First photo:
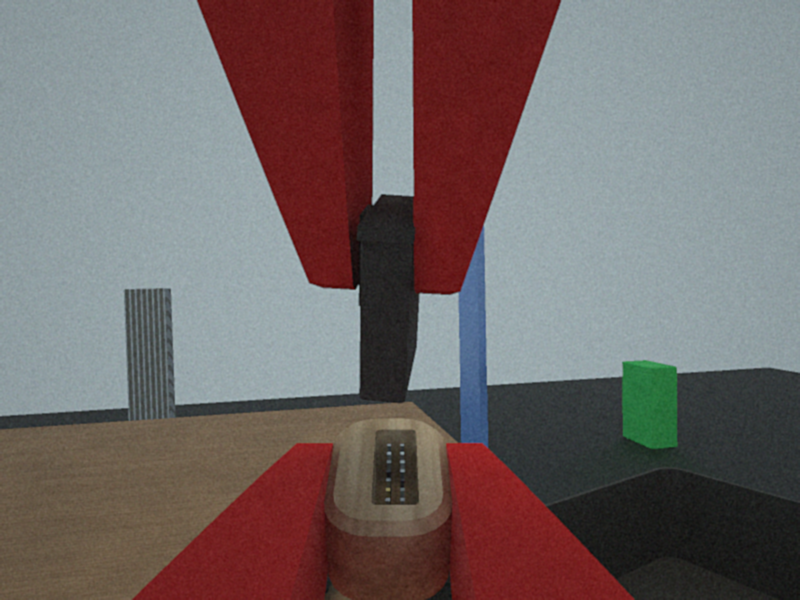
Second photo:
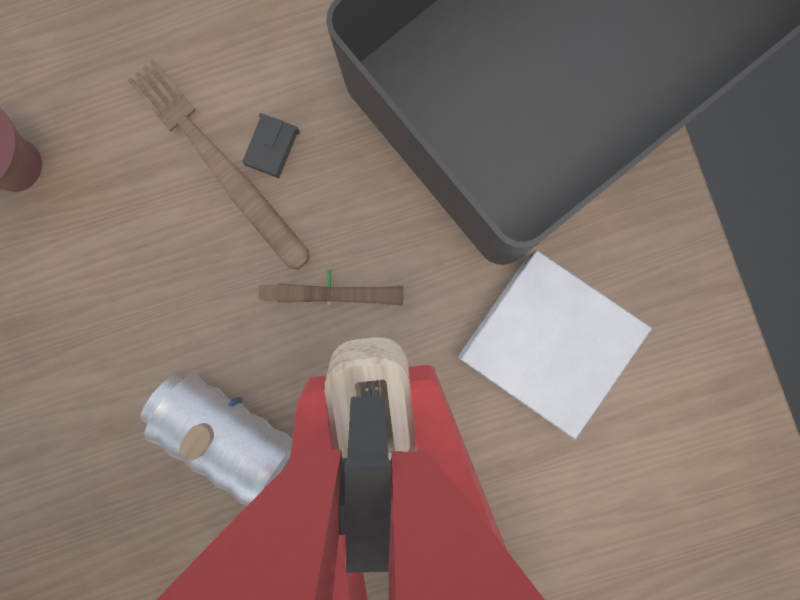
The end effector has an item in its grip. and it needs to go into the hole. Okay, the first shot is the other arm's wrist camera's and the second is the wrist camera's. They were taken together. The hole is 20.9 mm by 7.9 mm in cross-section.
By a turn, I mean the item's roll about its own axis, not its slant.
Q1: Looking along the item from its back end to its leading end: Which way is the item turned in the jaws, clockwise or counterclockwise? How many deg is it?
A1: 1° counterclockwise

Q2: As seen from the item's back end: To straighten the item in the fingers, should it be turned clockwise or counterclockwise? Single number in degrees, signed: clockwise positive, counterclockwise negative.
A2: +1

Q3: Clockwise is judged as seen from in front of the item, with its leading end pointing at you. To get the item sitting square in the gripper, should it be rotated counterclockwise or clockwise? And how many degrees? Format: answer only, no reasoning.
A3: 1° counterclockwise

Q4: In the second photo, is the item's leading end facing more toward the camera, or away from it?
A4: away
